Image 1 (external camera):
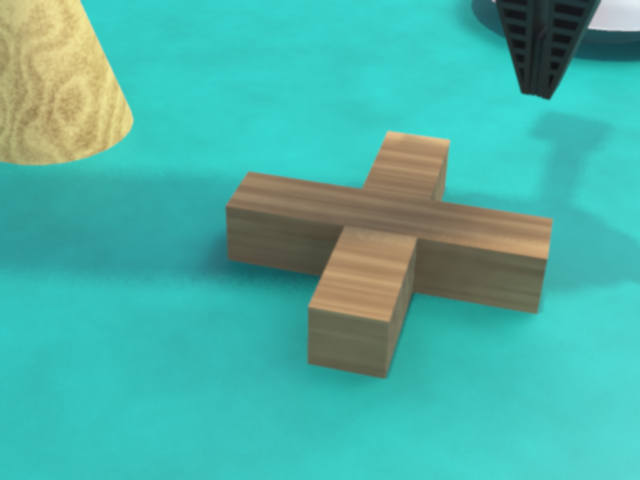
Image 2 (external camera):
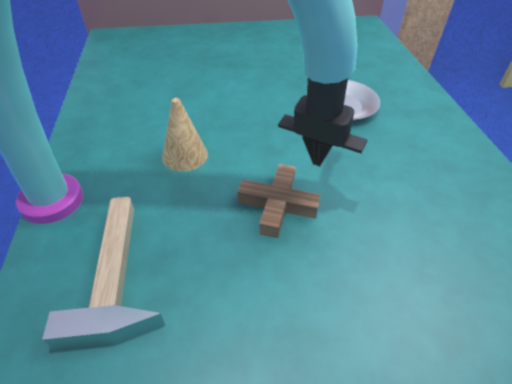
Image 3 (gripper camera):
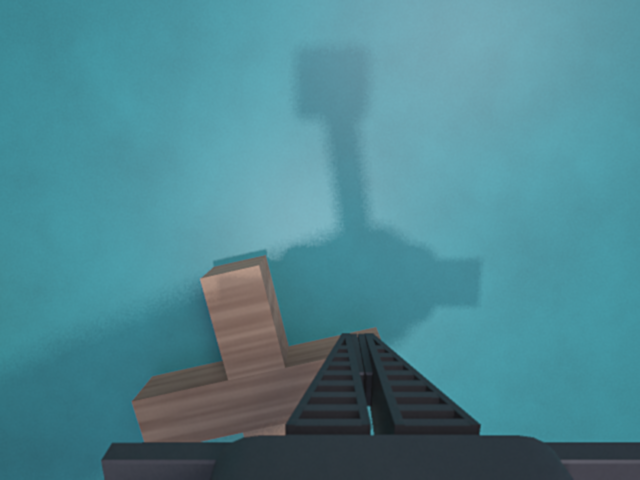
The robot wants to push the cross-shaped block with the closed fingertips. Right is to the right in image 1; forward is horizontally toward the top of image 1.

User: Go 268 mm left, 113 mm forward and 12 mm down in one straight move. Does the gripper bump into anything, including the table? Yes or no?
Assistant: Yes
